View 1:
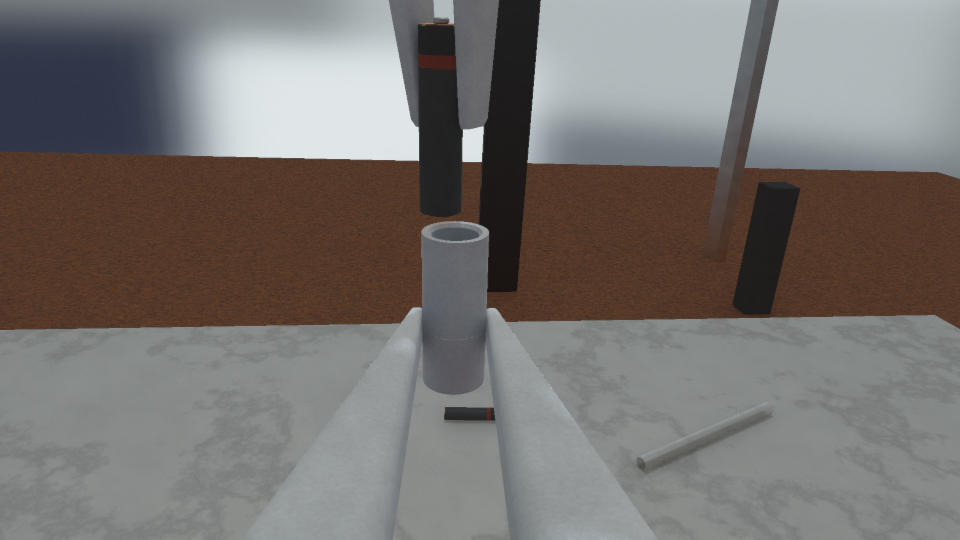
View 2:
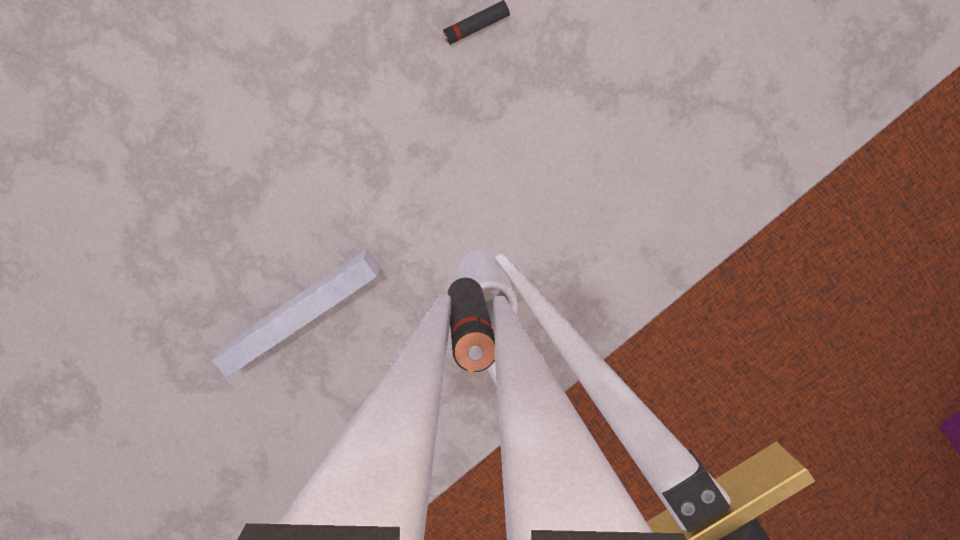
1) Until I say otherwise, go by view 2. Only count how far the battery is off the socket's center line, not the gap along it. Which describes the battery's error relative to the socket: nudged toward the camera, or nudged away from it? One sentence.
It's nudged toward the camera.
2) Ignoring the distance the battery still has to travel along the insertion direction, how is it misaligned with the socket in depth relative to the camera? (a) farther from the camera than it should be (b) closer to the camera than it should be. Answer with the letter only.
b
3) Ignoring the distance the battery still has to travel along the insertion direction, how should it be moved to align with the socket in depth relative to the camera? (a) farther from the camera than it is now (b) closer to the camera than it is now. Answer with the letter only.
a
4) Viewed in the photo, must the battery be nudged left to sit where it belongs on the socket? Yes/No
No
